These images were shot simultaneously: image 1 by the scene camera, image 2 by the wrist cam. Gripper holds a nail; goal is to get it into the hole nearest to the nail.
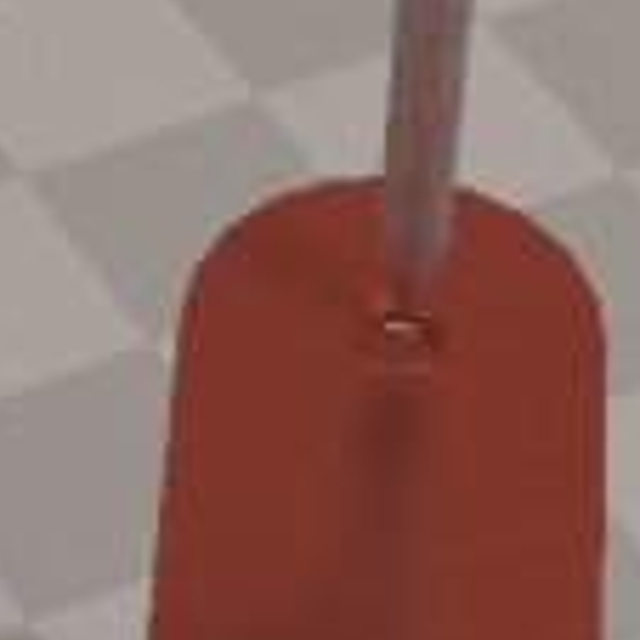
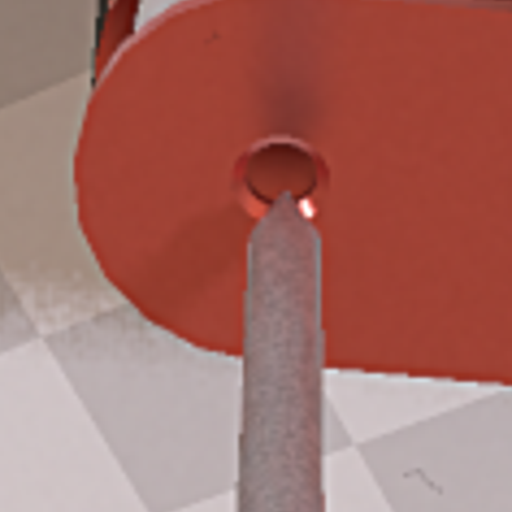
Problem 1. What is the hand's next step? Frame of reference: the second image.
It's lined up and straight, so push it straight in.
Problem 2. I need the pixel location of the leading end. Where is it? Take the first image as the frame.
(406, 305)
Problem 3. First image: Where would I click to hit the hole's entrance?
(395, 333)
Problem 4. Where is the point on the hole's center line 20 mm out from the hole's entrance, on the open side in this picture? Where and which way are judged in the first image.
(415, 110)
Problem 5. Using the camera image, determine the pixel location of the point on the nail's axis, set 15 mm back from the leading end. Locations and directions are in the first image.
(422, 139)
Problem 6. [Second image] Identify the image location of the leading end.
(285, 196)
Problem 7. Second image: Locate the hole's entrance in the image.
(280, 180)
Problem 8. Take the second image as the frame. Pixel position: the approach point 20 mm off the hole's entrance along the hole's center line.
(274, 344)
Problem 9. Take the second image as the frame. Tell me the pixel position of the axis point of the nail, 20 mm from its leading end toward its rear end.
(282, 365)
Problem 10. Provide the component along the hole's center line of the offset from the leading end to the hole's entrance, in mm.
3 mm
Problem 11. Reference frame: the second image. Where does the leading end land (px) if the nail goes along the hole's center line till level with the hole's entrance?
(286, 174)
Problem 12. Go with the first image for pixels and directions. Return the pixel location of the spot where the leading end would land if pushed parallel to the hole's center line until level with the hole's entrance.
(403, 337)
